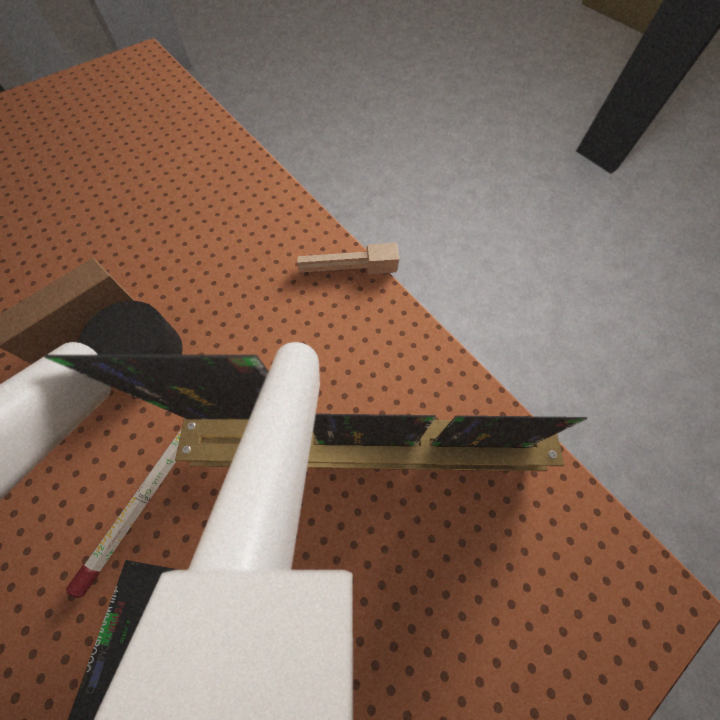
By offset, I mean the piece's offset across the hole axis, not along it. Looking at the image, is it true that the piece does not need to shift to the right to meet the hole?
Yes
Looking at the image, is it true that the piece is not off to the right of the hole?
No
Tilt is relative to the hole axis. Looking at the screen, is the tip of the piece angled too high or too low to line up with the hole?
Too high
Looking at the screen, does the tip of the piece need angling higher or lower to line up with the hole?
Lower
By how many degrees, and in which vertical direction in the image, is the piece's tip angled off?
5° up
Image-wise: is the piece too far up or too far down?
Too far up
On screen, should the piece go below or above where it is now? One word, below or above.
below
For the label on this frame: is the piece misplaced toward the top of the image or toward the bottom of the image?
Top
